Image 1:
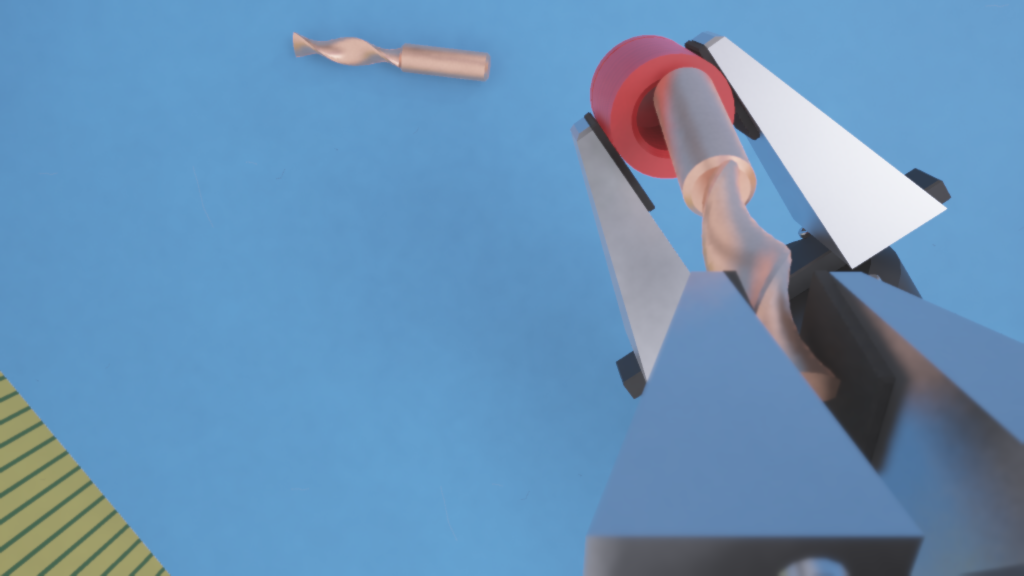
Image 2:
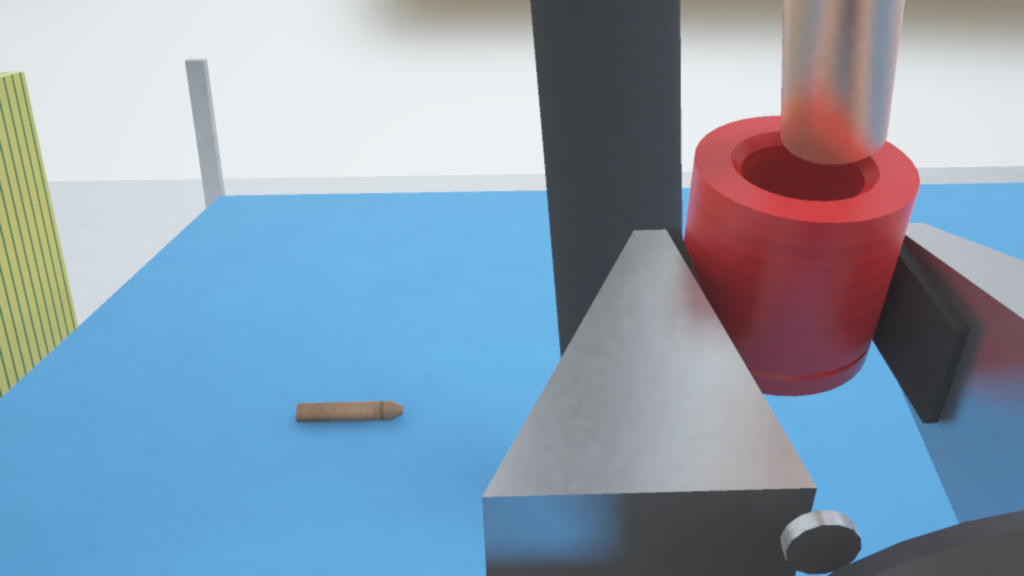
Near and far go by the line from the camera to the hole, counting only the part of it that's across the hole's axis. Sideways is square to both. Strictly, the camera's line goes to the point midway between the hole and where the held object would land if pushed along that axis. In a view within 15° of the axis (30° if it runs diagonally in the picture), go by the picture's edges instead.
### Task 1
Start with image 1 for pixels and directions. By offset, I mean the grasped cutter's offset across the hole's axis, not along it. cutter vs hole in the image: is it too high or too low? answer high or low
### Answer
high
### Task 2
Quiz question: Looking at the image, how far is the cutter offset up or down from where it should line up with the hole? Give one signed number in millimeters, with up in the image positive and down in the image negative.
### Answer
+5.4 mm
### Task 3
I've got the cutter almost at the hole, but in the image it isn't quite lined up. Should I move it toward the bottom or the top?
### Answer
bottom
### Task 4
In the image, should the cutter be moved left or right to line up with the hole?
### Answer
Left
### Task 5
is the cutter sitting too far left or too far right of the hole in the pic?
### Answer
too far right
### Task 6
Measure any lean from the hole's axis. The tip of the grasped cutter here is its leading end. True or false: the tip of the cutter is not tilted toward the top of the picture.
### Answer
False
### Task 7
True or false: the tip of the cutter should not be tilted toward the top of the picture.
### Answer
True
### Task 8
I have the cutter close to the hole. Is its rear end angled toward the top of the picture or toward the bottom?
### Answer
Bottom
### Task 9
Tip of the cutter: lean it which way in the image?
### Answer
Left
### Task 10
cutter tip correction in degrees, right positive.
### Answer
-4
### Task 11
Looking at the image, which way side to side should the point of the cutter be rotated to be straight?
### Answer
Left
